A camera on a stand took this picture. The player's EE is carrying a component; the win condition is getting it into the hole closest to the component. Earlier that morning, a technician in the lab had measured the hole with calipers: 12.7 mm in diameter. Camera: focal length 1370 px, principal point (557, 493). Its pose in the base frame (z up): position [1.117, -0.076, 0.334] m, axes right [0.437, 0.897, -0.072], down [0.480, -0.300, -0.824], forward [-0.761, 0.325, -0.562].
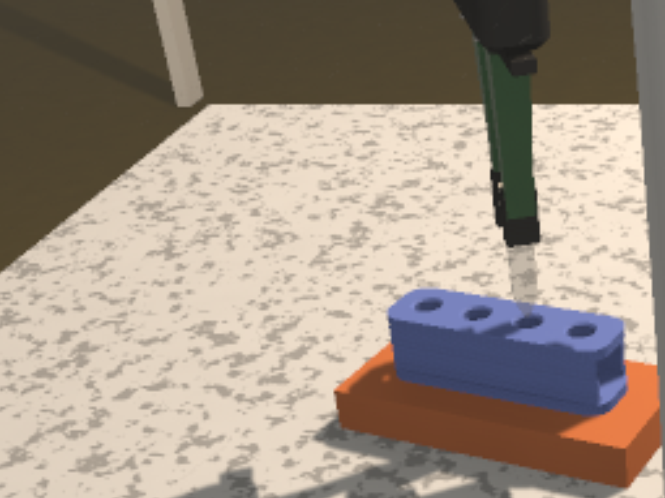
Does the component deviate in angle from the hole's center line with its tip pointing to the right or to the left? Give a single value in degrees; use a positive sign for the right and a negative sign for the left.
0
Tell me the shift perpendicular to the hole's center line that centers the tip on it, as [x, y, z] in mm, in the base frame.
[-0.2, 0.1, 0.0]
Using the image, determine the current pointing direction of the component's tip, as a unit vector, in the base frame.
[0.00, 0.00, -1.00]
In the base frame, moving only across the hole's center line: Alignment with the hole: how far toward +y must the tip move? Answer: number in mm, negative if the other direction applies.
0.1
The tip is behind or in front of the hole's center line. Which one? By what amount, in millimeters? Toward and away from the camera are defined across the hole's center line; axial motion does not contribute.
Hard to tell from this view: probably between 3.0 mm in front and 9.0 mm behind. A closer look or another angle would help.
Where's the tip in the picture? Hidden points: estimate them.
(527, 315)
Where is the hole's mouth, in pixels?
(527, 321)
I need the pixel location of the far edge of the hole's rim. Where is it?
(526, 314)
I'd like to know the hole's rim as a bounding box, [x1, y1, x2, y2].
[513, 314, 541, 327]
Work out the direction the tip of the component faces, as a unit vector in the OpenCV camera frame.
[0.07, 0.82, 0.56]
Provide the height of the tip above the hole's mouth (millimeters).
2.9
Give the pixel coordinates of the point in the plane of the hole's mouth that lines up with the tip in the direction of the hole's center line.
(527, 321)
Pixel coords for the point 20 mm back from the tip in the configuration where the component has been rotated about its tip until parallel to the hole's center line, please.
(523, 274)
